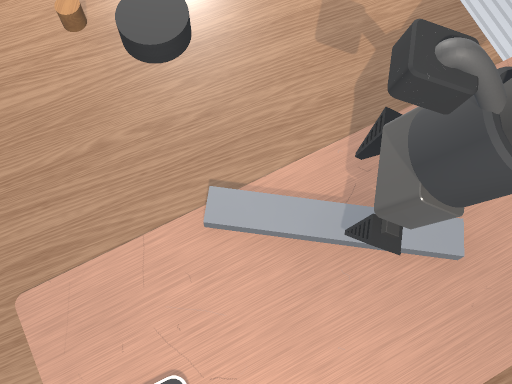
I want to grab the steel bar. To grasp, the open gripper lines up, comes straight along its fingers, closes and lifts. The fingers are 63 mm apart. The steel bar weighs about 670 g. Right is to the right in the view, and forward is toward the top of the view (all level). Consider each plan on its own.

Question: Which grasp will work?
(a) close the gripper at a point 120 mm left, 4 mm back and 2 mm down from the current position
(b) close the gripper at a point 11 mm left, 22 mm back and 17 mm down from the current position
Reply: (b)

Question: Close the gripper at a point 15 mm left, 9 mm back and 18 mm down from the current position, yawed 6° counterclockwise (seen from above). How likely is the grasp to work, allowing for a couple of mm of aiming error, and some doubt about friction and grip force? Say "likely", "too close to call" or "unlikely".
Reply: likely
